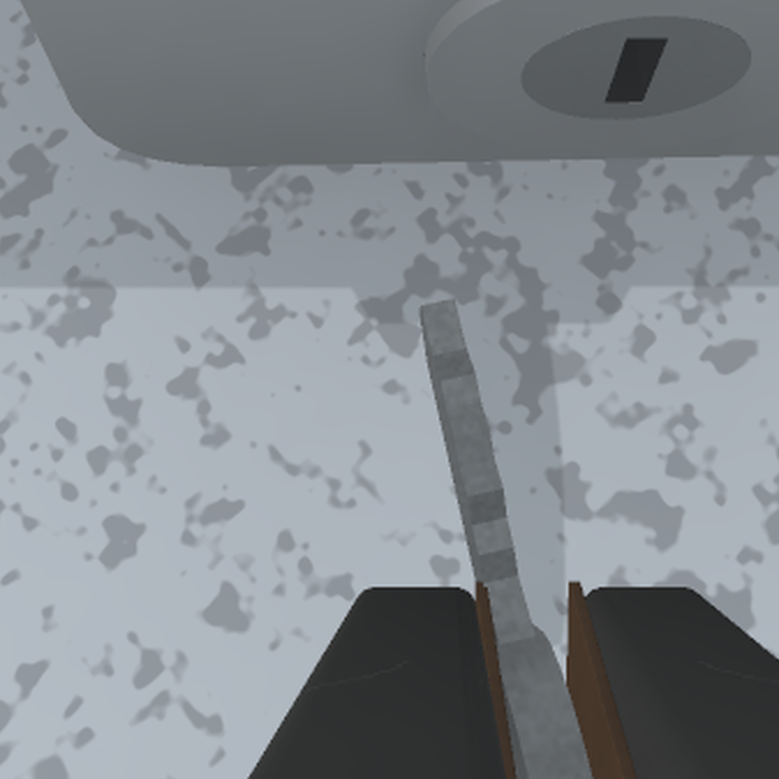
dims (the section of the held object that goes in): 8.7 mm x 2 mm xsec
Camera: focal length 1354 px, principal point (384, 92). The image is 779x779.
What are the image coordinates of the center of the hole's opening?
(634, 71)
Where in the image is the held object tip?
(436, 304)
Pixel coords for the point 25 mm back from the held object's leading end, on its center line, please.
(537, 751)
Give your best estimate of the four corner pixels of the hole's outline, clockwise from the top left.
(626, 37), (668, 36), (642, 101), (603, 102)
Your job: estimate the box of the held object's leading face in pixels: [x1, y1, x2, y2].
[418, 298, 454, 310]
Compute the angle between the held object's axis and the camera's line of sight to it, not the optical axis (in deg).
84°
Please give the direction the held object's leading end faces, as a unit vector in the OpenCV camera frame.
[-0.21, -0.94, 0.26]
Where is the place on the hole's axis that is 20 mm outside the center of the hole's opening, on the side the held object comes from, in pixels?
(670, 377)
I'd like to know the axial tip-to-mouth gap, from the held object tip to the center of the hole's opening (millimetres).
15.3 mm
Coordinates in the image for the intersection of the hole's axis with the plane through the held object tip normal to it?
(661, 299)
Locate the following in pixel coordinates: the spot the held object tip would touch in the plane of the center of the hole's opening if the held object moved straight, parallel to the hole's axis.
(427, 76)
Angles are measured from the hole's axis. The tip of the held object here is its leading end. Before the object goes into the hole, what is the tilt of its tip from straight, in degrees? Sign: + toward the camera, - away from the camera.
+12°
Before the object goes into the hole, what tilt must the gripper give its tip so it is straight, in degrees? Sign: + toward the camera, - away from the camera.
-12°
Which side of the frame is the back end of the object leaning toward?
Right
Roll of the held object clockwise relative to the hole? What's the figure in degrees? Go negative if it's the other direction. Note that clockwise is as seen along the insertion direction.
0
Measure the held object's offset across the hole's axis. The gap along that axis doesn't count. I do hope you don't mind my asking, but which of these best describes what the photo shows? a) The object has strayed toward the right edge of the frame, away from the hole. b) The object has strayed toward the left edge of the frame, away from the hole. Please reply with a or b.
b
